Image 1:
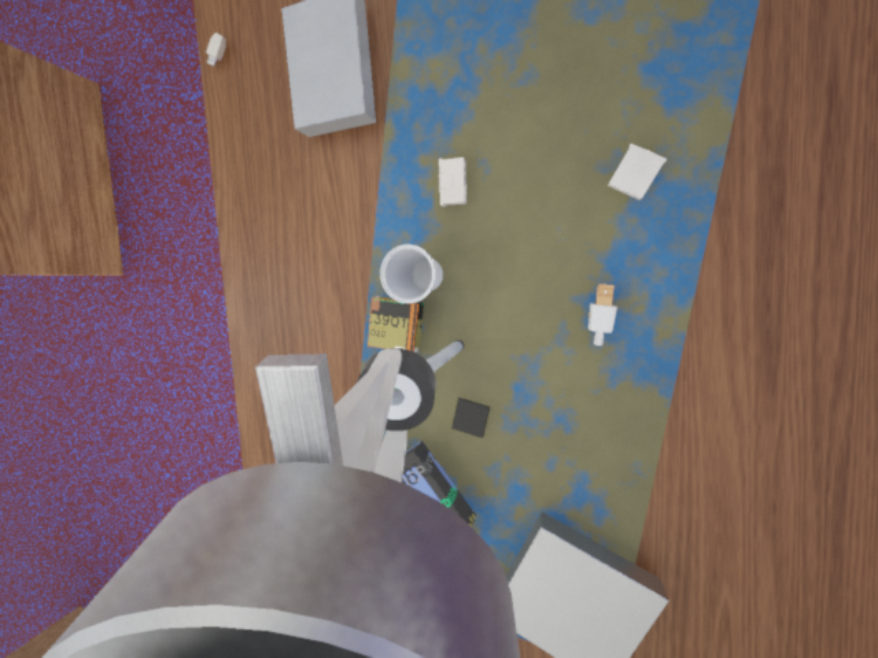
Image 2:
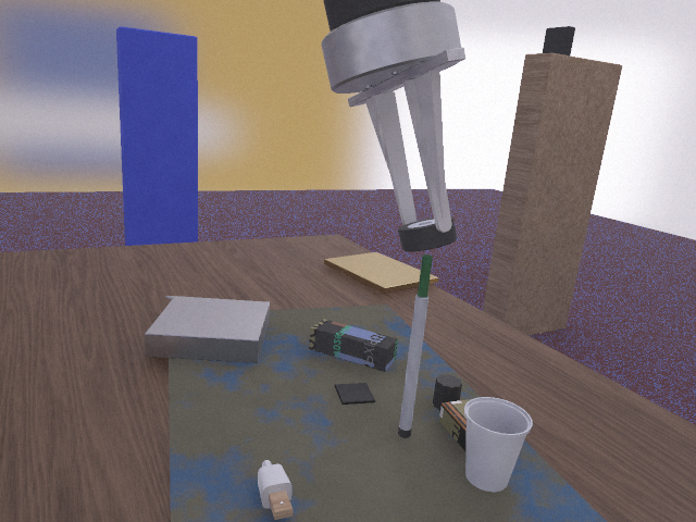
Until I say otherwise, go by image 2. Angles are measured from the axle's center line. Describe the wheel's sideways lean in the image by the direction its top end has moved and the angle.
Left, 18.3°

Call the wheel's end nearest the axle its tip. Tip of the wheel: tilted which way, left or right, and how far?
18.3° to the right

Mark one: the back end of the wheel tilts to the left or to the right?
left

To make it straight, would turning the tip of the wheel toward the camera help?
No

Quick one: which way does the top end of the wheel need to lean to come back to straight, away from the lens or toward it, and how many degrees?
Toward the lens, 3.3°

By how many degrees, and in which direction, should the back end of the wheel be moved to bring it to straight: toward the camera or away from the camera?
3.3°, toward the camera

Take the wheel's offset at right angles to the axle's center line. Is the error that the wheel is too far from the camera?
No

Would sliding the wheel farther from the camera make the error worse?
No
